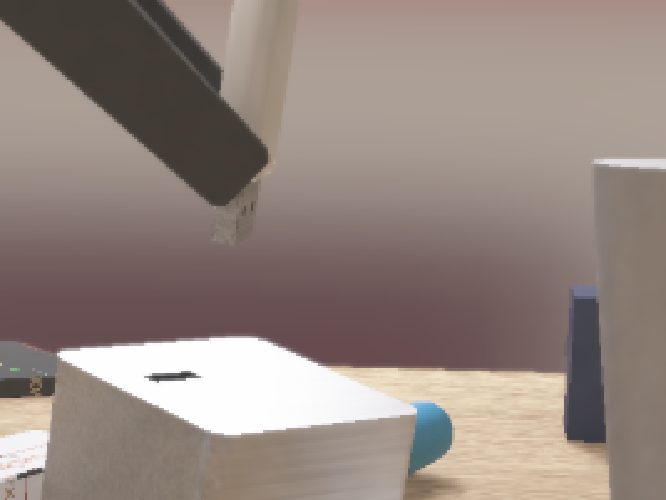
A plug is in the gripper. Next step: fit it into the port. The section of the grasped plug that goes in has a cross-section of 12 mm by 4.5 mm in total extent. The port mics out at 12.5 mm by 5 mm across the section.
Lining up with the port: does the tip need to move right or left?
Left

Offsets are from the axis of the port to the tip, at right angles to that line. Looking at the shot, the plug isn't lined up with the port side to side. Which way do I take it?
Left

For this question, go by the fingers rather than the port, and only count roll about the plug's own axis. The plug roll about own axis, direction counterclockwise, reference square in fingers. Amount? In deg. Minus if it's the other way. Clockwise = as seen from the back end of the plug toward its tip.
-12.5

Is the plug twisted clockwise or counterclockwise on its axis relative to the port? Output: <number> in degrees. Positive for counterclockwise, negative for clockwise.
33.0

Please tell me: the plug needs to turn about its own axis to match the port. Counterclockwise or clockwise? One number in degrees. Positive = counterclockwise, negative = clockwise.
-33.0

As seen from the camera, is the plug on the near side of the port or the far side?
near

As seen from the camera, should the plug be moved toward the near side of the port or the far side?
far
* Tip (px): x=231, y=237
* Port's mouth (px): x=172, y=376
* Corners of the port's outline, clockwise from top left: x=138, y=375, x=190, y=370, x=206, y=378, x=155, y=383
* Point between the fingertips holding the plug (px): x=251, y=173
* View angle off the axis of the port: 74.4°
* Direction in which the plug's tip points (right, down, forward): [-0.12, 0.94, 0.32]
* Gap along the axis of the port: 29 mm
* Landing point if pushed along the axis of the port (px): x=208, y=392
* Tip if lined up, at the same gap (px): x=195, y=224
